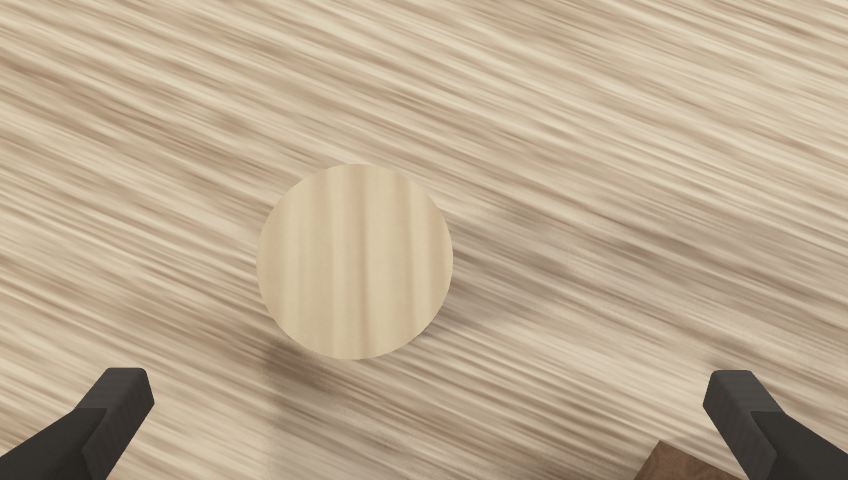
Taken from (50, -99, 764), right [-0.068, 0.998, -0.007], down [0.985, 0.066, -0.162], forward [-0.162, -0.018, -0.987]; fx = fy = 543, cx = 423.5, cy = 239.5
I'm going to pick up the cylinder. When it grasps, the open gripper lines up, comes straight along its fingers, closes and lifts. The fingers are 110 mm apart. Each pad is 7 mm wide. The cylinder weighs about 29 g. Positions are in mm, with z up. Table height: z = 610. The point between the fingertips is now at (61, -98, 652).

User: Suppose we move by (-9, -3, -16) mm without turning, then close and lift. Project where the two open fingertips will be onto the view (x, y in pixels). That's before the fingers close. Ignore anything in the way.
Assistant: (178, 339) and (655, 341)

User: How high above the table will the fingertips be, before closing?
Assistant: 26 mm

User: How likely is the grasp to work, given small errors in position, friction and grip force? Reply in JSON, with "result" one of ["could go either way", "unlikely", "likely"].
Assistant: {"result": "unlikely"}
